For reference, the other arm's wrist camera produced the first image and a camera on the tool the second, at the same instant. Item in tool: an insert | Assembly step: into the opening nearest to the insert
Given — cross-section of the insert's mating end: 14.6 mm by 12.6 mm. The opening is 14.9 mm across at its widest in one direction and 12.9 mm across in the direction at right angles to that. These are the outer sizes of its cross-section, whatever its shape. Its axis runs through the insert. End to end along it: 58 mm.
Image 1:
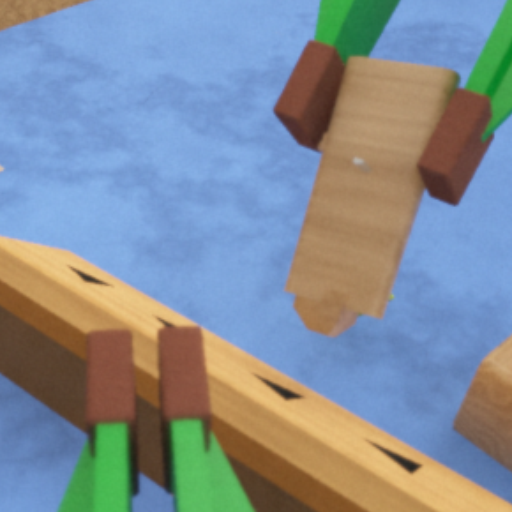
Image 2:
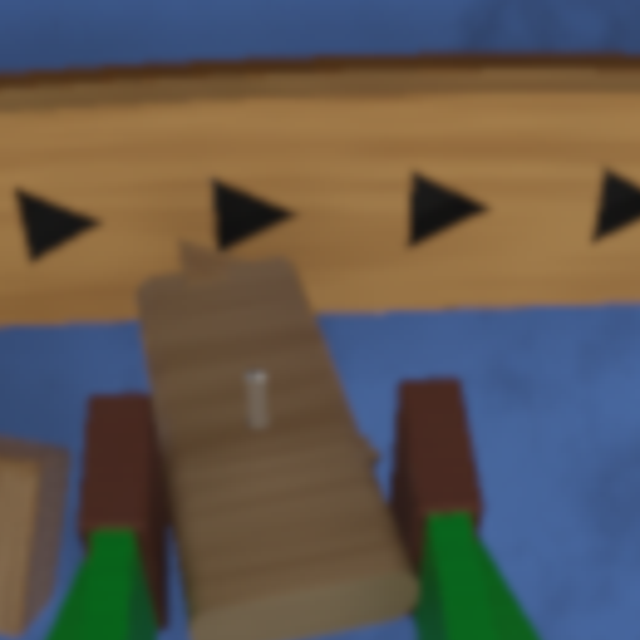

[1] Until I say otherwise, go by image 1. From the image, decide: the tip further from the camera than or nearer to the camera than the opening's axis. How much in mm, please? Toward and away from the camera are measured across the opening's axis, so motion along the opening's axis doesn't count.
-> 5.6 mm nearer
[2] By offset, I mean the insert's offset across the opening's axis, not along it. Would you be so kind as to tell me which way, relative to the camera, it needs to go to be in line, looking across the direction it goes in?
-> Away from the camera
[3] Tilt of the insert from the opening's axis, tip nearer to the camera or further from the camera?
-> Nearer
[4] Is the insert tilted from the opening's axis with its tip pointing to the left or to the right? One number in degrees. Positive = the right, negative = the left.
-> 10
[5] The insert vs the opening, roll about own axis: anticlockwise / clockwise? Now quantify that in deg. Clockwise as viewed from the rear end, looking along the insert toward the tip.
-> 0°
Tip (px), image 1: (323, 334)
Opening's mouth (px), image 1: (280, 389)
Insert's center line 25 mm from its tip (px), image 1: (357, 222)
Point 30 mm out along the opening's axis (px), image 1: (341, 270)
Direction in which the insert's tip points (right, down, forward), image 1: [-0.28, 0.96, 0.06]
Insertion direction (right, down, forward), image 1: [-0.42, 0.89, 0.15]
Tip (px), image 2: (209, 259)
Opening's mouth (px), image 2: (242, 216)
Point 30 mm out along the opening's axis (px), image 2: (241, 353)
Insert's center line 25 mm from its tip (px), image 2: (243, 386)
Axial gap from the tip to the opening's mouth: 16.1 mm
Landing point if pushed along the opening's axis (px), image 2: (212, 191)
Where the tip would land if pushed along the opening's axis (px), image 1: (289, 399)
